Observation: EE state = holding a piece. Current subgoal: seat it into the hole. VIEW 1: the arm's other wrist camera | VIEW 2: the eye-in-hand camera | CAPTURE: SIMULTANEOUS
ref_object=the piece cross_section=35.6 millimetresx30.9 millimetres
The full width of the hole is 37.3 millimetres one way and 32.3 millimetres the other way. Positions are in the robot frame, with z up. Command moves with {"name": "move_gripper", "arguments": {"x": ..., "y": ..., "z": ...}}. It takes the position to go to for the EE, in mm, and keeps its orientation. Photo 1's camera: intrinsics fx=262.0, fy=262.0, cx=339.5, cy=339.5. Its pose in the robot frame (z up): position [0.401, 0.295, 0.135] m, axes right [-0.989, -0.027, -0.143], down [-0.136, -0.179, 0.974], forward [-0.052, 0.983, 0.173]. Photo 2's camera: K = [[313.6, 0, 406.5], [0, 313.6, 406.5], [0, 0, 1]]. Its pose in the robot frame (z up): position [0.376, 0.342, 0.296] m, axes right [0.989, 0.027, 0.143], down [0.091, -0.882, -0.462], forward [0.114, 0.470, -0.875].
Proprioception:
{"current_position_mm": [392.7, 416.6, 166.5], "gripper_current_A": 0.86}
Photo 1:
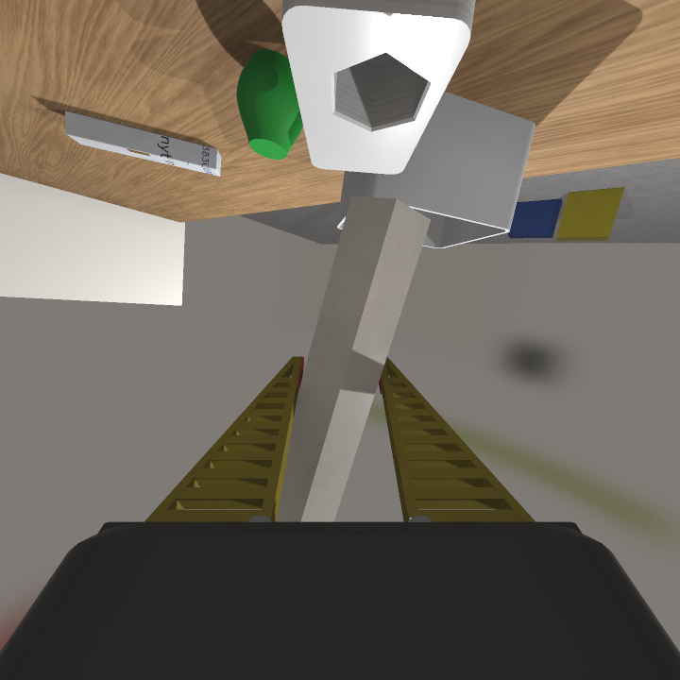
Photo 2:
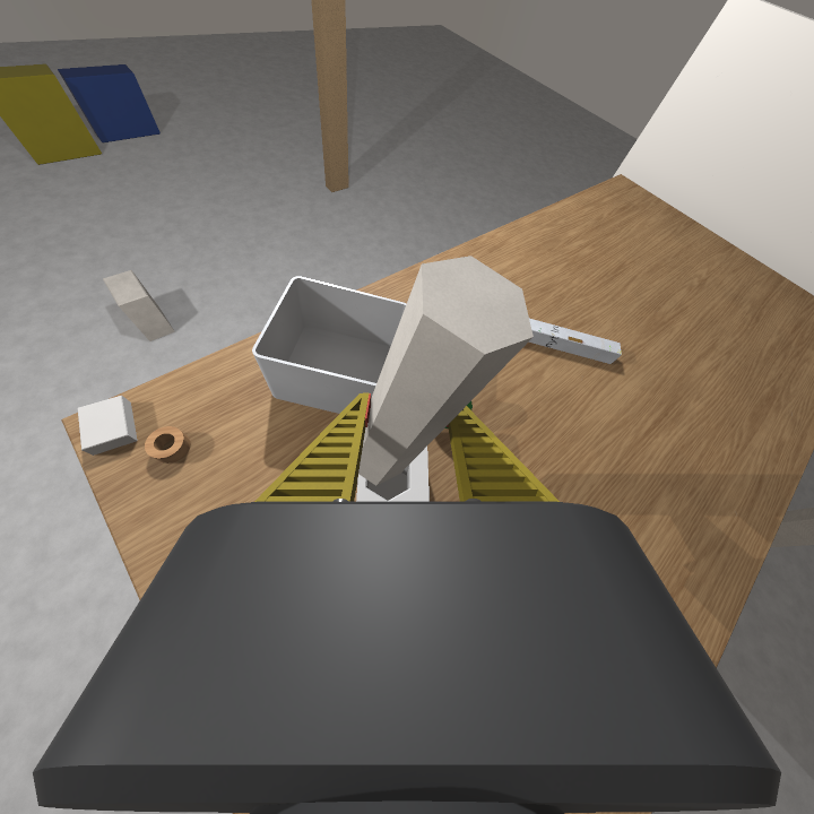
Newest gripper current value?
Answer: 0.86 A

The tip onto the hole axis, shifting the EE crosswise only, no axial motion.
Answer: {"name": "move_gripper", "arguments": {"x": 400.6, "y": 416.8, "z": 167.1}}
